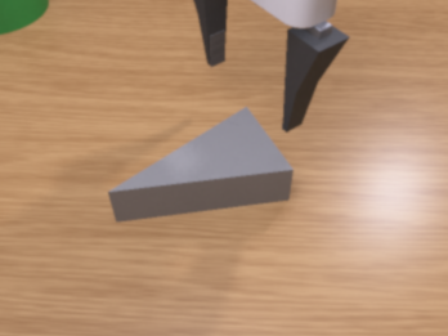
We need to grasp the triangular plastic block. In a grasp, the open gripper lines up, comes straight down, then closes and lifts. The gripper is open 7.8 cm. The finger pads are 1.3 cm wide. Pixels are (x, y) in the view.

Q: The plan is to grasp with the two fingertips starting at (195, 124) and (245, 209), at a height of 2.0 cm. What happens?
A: It's held firmly, and lifts cleanly.
